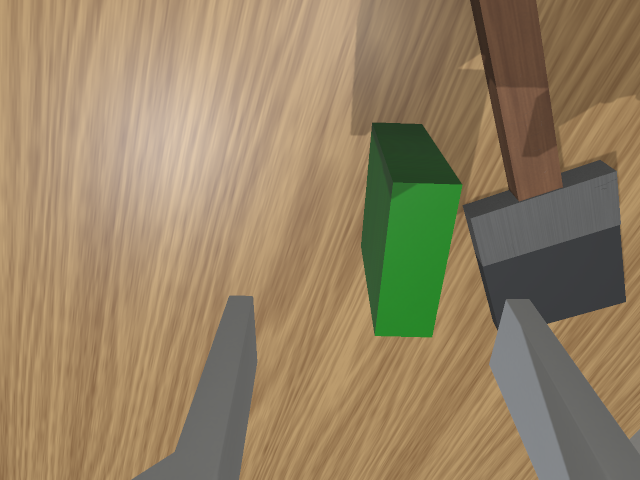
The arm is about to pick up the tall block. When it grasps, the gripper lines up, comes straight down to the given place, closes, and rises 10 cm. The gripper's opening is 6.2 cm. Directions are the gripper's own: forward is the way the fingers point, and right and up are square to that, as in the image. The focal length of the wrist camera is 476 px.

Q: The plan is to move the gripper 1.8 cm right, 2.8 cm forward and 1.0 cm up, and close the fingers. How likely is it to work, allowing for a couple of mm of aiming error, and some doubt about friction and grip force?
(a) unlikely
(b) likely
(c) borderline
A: a

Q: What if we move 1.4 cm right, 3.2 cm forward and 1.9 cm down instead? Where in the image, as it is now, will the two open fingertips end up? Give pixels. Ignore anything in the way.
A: (310, 311) and (495, 313)

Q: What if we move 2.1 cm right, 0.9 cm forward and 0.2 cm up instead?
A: (336, 302) and (563, 305)
